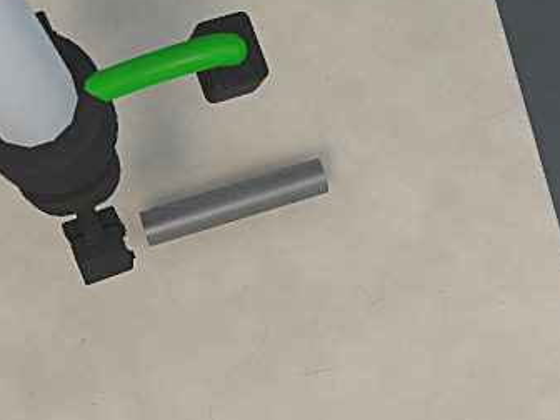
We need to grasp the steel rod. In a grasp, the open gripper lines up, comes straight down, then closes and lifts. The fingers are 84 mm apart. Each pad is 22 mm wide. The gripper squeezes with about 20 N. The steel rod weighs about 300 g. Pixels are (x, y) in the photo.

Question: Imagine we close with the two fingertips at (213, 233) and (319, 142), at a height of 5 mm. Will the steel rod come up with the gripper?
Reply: No.
